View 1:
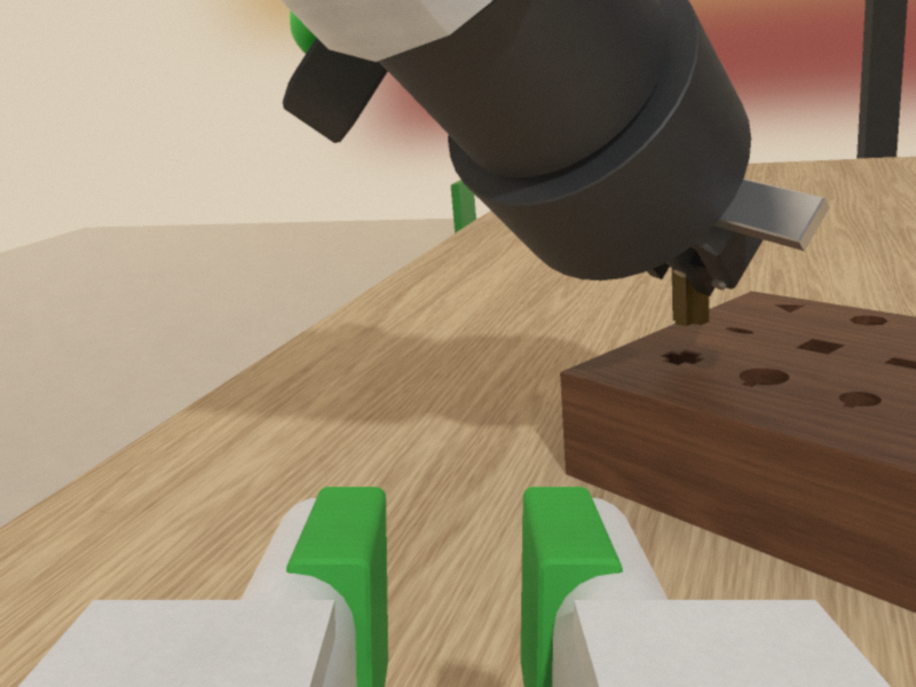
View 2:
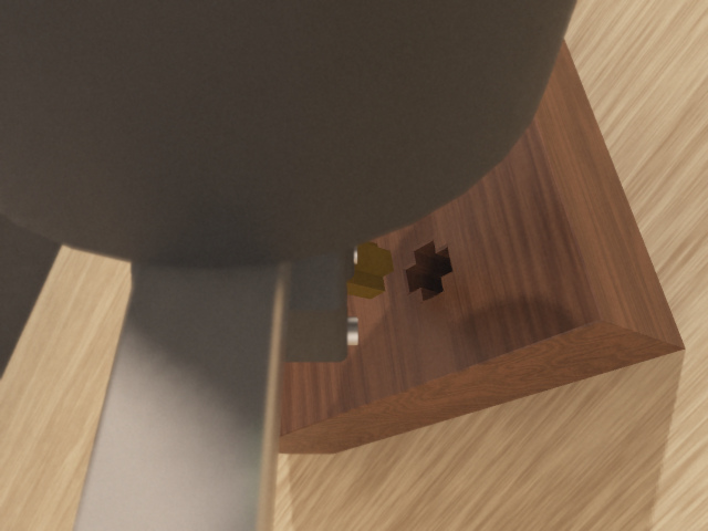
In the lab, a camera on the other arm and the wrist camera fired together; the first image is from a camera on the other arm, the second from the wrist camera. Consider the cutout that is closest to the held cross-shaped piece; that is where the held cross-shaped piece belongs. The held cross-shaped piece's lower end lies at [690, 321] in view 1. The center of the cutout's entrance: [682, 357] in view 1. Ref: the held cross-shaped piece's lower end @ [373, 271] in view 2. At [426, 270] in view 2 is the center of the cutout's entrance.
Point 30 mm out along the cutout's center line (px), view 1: [681, 278]
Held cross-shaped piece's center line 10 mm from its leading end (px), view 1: [690, 294]
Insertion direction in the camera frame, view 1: [0.09, 0.94, 0.32]
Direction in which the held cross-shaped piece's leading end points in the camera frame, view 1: [0.09, 0.95, 0.30]
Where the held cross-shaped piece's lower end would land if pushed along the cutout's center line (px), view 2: [408, 281]
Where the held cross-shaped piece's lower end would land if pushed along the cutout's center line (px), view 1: [690, 352]
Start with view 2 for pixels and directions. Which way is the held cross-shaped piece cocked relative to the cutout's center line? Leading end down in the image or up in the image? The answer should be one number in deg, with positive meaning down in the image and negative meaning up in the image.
-1
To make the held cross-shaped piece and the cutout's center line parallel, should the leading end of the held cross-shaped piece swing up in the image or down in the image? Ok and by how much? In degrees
Down, 1°
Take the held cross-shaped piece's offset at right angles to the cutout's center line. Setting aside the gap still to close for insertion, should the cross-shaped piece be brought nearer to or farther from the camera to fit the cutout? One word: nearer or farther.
nearer
